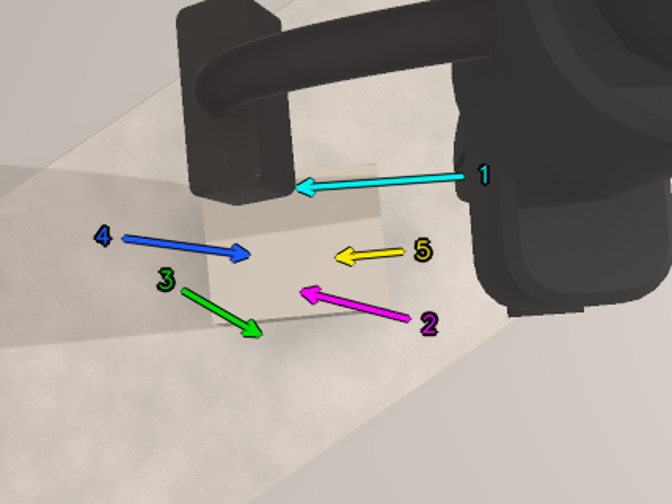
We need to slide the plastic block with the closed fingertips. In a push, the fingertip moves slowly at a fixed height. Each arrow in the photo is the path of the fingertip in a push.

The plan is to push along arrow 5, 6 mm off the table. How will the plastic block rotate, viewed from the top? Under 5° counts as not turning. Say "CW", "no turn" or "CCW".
no turn
